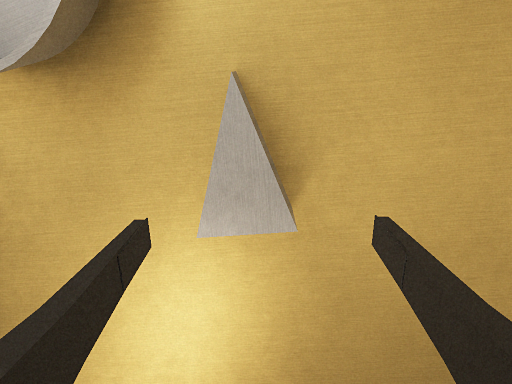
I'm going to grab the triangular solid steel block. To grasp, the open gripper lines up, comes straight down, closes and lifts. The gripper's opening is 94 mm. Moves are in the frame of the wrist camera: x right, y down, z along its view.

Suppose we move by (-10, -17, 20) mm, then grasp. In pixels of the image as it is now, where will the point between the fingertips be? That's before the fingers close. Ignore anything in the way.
(239, 191)

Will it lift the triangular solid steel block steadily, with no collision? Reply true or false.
false

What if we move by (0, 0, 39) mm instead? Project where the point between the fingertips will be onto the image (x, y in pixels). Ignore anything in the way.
(259, 223)

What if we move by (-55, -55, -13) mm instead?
(118, 91)

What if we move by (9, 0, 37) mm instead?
(276, 223)

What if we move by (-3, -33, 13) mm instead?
(253, 157)

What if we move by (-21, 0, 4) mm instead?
(212, 230)

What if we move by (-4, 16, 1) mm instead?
(252, 269)

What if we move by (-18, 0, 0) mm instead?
(219, 231)
